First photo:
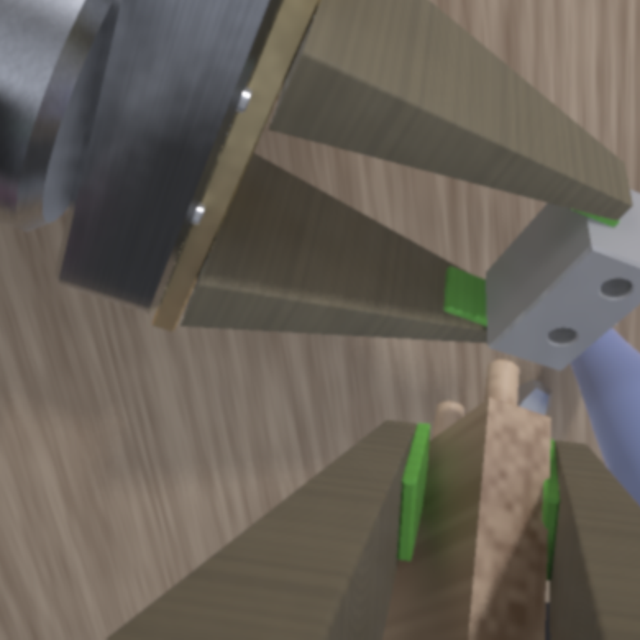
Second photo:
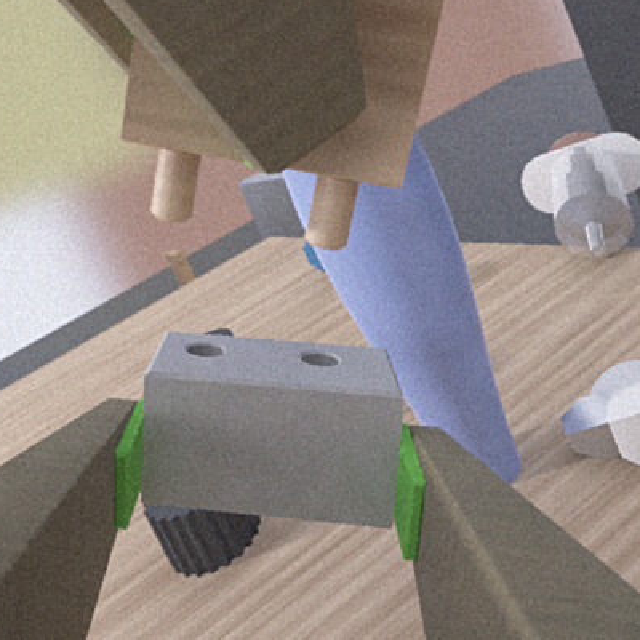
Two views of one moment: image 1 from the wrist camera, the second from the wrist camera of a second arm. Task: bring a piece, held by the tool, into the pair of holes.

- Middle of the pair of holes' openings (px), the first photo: (588, 314)
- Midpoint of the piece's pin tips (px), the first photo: (475, 386)
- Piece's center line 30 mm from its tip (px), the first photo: (457, 565)
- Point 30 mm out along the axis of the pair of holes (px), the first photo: (607, 441)
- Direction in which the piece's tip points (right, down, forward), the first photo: [0.14, -0.76, 0.64]
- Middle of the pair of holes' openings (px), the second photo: (262, 353)
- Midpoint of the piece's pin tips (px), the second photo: (247, 231)
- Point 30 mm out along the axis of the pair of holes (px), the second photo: (271, 187)
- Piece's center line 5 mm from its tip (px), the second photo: (253, 194)
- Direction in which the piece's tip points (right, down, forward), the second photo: [-0.15, 0.96, 0.24]
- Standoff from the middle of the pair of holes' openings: 28.3 mm
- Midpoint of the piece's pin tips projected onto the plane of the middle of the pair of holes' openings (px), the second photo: (237, 433)
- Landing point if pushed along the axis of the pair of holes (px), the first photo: (473, 266)
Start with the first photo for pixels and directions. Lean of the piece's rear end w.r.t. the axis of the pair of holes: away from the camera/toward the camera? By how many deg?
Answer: Away, 4°
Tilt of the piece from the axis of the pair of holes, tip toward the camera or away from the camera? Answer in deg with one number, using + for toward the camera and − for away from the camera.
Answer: 4
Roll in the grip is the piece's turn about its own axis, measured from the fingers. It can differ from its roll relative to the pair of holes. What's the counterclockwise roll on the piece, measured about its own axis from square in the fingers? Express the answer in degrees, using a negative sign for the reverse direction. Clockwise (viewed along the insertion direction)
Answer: -26
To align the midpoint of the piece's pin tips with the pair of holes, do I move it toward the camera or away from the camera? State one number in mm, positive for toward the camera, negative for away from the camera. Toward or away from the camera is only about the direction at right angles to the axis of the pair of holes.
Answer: -19.5
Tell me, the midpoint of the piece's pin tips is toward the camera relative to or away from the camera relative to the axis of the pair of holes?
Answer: Toward
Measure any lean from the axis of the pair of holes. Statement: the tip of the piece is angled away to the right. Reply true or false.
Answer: true
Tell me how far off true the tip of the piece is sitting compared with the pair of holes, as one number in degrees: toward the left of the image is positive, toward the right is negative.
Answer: -7°
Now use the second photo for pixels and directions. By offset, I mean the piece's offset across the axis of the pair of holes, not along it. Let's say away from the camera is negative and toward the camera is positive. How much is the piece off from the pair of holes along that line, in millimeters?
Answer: +30.3 mm
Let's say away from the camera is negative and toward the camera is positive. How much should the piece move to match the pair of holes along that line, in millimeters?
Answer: -30.3 mm
